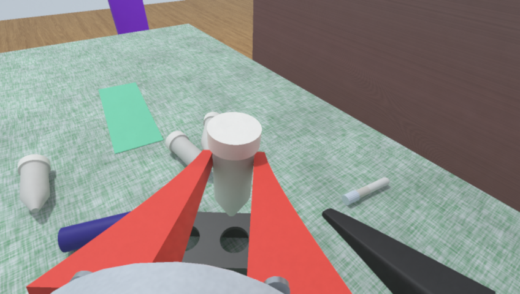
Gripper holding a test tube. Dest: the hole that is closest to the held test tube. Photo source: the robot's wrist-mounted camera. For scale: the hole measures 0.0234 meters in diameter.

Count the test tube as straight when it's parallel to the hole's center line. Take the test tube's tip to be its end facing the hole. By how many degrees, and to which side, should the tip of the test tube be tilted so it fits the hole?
3° to the right

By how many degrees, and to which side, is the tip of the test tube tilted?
3° to the left

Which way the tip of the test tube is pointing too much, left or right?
It points too much to the left.

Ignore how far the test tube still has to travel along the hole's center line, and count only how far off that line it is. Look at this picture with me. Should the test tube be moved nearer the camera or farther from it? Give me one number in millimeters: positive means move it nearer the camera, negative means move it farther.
-6 mm
